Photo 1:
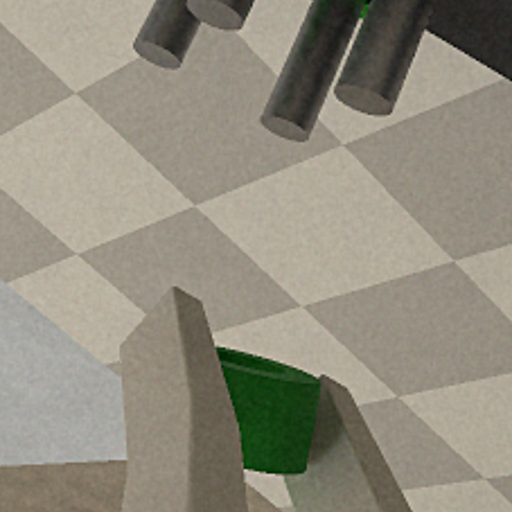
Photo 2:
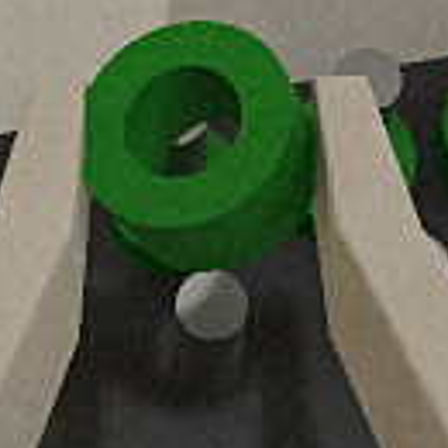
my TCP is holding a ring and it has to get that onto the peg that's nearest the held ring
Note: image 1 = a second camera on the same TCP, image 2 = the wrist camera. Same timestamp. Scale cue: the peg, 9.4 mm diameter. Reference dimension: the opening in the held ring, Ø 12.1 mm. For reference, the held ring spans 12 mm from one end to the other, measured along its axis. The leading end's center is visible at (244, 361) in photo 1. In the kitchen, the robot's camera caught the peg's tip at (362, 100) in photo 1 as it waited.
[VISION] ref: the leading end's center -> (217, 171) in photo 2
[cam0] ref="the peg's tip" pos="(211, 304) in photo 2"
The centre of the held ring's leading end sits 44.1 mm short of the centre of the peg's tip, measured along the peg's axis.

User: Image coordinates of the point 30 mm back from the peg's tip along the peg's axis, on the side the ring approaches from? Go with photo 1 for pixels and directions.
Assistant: (292, 274)
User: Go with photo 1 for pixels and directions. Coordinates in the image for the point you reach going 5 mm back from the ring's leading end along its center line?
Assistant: (237, 396)
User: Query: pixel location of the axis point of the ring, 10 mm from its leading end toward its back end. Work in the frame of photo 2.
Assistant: (188, 130)
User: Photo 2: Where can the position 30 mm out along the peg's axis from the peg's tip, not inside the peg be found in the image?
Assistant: (215, 237)
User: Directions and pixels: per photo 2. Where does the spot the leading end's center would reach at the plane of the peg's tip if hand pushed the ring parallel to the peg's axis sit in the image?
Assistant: (212, 283)
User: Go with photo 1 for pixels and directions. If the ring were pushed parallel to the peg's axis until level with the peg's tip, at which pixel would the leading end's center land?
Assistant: (350, 102)
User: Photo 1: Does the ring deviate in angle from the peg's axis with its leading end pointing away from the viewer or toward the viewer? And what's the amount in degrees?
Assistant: 14 degrees toward
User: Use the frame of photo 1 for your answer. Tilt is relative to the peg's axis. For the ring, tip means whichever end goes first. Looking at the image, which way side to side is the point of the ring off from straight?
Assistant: Left
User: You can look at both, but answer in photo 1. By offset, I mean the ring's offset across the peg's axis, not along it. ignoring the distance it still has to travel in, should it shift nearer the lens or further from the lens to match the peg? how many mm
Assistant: nearer the lens, 2.3 mm
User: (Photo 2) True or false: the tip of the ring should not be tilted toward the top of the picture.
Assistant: False
